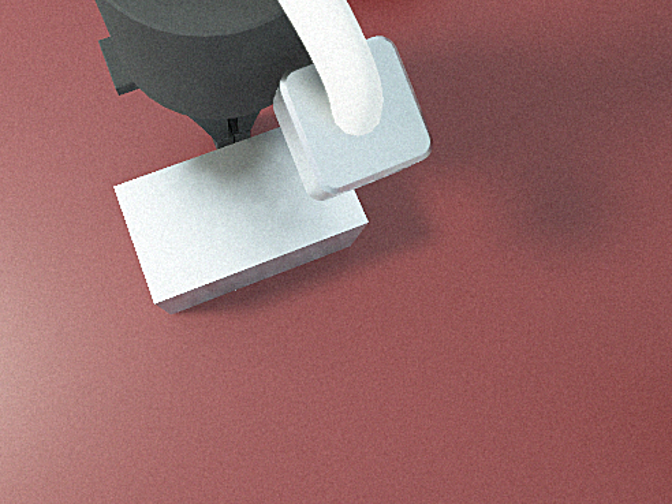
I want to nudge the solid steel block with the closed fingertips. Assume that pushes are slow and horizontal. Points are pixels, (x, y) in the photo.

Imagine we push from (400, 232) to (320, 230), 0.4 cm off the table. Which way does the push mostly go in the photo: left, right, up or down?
left

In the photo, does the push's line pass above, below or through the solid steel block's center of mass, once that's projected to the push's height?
Through it

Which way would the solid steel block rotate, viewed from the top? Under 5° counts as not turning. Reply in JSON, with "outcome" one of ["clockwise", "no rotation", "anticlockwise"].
{"outcome": "no rotation"}
